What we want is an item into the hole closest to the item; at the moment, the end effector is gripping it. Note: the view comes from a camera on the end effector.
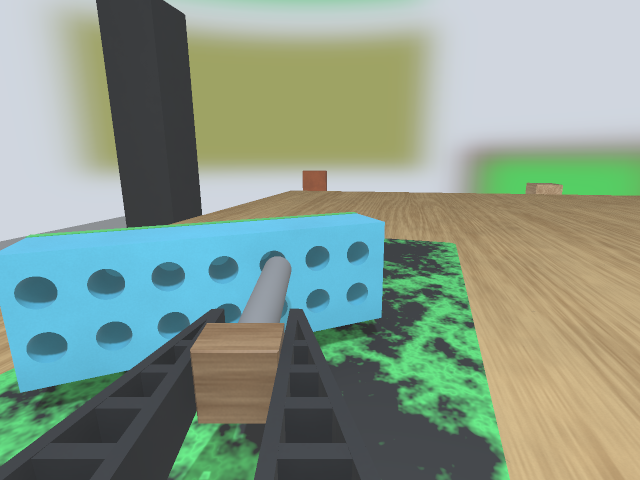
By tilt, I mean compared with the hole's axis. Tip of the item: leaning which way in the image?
Right

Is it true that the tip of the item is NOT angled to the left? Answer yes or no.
yes

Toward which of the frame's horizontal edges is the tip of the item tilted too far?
Toward the top edge

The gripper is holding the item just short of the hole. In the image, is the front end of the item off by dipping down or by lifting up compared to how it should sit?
up
